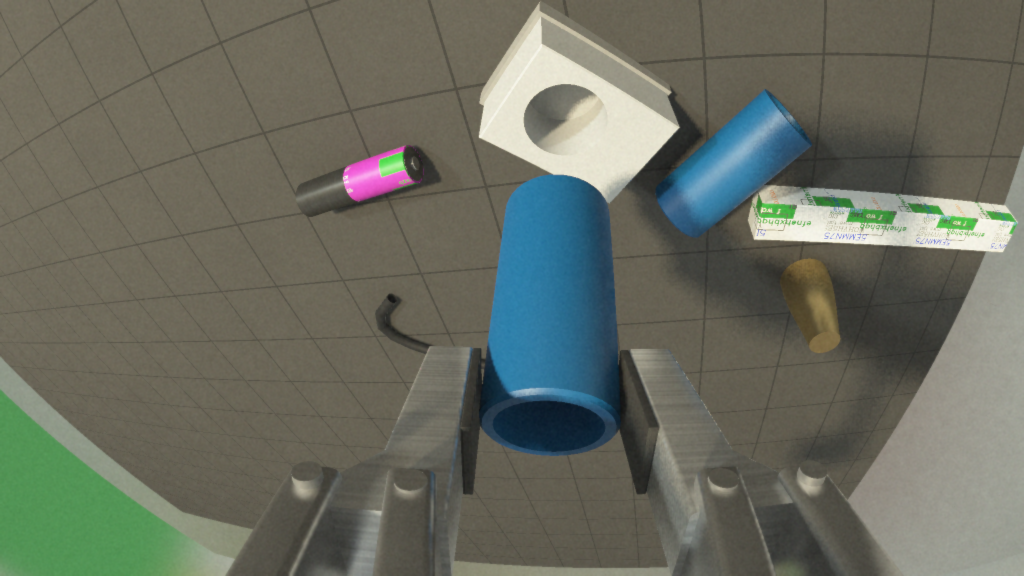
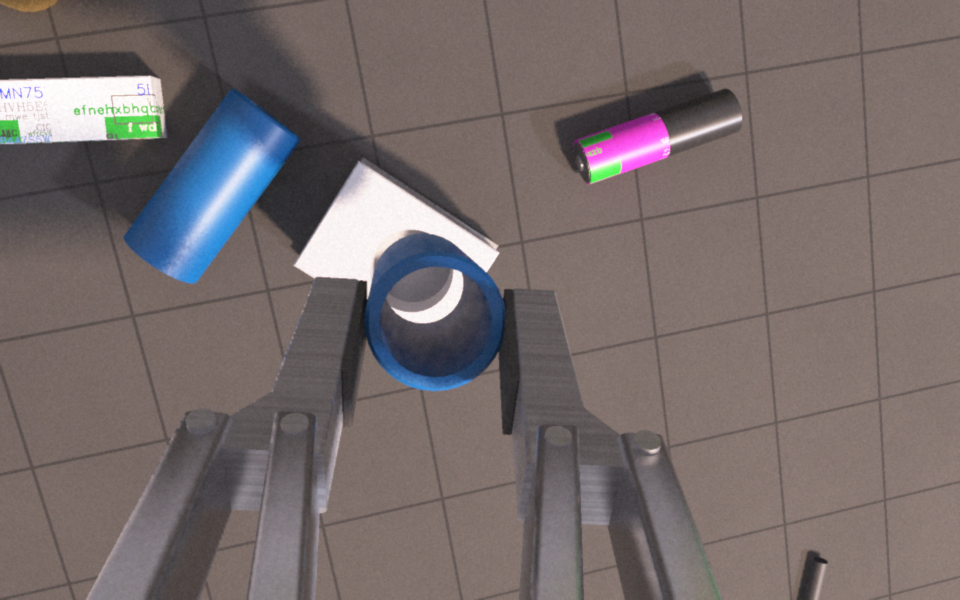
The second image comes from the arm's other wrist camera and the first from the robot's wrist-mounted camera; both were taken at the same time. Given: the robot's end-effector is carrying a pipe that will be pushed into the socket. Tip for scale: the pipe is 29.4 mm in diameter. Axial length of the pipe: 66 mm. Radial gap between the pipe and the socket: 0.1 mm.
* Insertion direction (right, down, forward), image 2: [-0.07, -0.14, 0.99]

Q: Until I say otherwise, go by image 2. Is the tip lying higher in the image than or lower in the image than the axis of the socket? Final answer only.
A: Higher

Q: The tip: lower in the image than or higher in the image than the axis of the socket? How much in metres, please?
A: Higher, 0.0016 m
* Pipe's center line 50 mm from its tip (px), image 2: (432, 310)
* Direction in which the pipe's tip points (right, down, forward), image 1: [0.08, -0.75, 0.66]
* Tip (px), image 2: (423, 283)
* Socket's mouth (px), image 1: (565, 121)
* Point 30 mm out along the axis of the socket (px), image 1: (569, 170)
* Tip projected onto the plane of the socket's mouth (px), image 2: (423, 266)
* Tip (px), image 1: (557, 216)
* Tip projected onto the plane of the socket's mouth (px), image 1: (553, 124)

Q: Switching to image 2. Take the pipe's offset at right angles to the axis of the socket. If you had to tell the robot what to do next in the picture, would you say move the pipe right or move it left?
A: I'd say move it left.

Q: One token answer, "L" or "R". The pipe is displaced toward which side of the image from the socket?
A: R
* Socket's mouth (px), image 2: (411, 271)
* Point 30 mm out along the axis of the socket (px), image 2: (410, 281)
